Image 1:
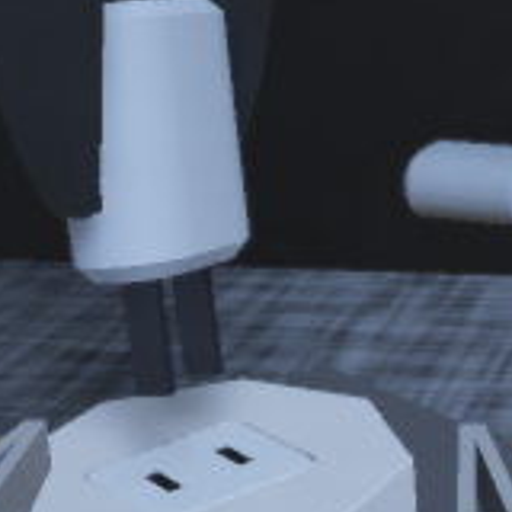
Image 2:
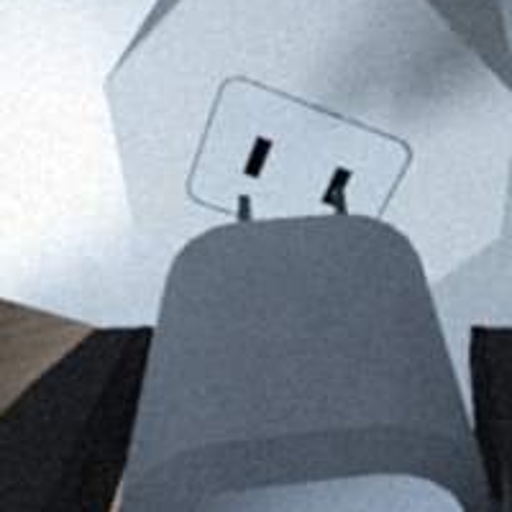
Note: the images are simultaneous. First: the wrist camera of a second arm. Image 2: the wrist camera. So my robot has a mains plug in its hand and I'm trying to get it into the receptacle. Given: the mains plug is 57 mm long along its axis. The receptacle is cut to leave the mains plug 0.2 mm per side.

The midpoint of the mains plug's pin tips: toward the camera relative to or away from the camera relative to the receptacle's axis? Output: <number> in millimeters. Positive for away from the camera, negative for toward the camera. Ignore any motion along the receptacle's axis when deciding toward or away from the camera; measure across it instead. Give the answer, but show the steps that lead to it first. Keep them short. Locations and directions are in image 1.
Image 1: tip at [181, 385], receptacle at [199, 468]
Image 2: tip at [293, 210], receptacle at [297, 172]
Let g be the gap along the axis, d the offset away from image 1's camera, and s the offset to the right in image 1
s ≈ -1.2 mm
In image 1 it looks 12.6 mm out along the axis: 0.91 g + 0.42 d = 12.6
In image 2 it looks 5.2 mm out along the axis: 0.55 g - 0.64 d + 0.53 s = 5.2
Solving: g = 12.9 mm, d = 2.0 mm
Final answer: 2.0
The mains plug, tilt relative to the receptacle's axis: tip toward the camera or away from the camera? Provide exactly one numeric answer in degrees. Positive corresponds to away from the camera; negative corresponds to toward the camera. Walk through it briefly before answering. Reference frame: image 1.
If it were straight, the mains plug would be seen about 68° from end-on
It's seen about 79° from end-on
Its tail end leans 79 - 68 = 11° away from the camera, so its tip points toward the camera
Final answer: -11
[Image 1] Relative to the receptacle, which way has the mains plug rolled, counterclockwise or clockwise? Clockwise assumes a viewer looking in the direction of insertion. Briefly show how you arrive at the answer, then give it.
Across its tip, its midline runs from [164, 385] to [198, 385]
Matched to the receptacle, that would run from [170, 383] to [191, 387]
So it's rolled about 25° counterclockwise
Final answer: Counterclockwise
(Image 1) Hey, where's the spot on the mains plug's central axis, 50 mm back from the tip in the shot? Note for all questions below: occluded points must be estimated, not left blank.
[138, 51]
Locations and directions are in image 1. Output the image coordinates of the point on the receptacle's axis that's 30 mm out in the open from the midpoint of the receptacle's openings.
[176, 281]
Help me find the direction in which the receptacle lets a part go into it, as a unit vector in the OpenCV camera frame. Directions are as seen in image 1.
[0.06, 0.94, 0.35]
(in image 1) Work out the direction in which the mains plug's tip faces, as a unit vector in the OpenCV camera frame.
[0.10, 0.98, 0.17]
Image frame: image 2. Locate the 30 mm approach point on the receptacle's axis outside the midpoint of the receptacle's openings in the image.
[271, 304]
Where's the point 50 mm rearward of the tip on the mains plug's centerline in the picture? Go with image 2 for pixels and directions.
[307, 483]
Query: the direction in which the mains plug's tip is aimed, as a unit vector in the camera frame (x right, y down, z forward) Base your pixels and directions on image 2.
[-0.14, -0.52, 0.84]
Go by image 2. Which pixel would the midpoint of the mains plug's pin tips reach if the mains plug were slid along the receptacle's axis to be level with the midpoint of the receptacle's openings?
[303, 160]
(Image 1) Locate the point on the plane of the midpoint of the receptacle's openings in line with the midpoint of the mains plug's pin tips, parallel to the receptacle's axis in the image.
[190, 463]
